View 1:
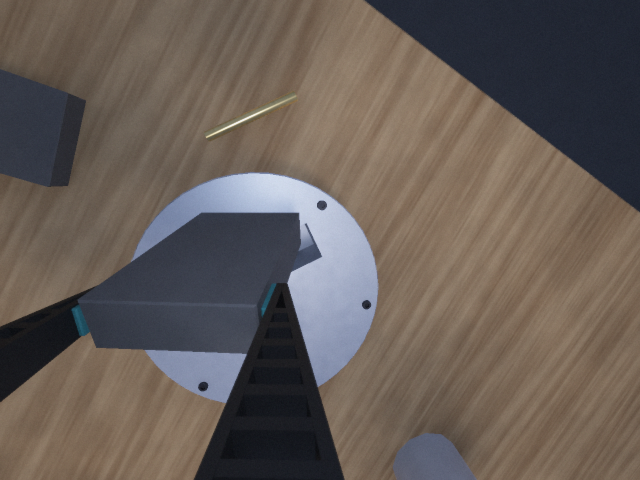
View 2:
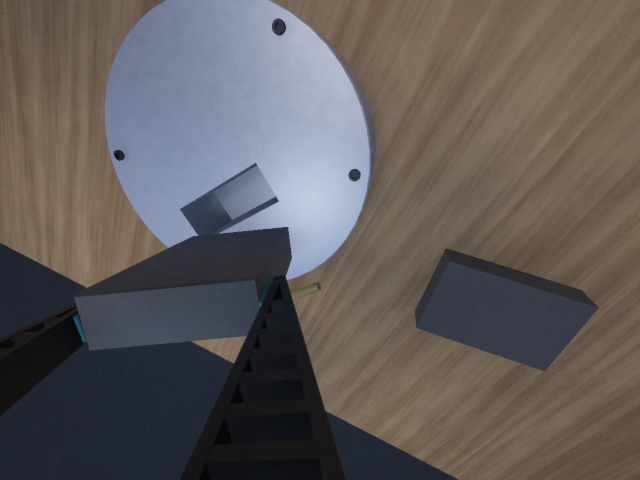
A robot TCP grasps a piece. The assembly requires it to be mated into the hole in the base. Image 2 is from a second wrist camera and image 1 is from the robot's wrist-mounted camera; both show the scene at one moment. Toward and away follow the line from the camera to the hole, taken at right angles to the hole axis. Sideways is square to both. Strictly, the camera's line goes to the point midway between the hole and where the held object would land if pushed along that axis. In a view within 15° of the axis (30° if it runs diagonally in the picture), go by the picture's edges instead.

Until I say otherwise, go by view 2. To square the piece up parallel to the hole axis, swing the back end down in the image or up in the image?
down

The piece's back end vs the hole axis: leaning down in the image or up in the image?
up

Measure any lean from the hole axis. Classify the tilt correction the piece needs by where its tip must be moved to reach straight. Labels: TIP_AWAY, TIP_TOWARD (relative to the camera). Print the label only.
TIP_TOWARD

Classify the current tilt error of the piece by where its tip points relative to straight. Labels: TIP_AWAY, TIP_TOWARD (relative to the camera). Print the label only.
TIP_AWAY

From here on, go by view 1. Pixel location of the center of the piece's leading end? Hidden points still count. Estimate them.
(252, 227)

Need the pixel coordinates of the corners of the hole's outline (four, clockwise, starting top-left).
(214, 266), (306, 222), (322, 256), (234, 299)

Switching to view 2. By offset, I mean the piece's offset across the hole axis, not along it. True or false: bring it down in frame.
False

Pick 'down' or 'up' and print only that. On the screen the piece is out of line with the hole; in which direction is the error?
down

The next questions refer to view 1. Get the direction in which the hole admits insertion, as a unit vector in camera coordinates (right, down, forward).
[-0.16, -0.20, 0.97]

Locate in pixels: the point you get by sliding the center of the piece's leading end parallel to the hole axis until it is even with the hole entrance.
(252, 225)

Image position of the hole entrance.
(270, 261)

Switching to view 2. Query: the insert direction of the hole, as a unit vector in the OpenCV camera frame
[0.22, -0.41, 0.88]

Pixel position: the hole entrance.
(227, 205)

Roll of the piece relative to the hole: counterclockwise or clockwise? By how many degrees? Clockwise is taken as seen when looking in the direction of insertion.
clockwise, 23°

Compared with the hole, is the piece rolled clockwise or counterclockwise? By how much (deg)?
clockwise, 23°

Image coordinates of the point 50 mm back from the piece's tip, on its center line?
(211, 276)

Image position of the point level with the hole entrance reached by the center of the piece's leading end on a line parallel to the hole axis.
(249, 241)

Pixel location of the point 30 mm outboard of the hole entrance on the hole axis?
(196, 225)

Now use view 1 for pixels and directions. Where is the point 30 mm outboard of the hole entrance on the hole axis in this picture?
(270, 277)

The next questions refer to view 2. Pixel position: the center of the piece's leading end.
(242, 246)

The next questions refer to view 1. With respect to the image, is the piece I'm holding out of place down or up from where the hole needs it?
up

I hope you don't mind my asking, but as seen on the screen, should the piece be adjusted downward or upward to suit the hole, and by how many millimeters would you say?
Downward, 22.0 mm
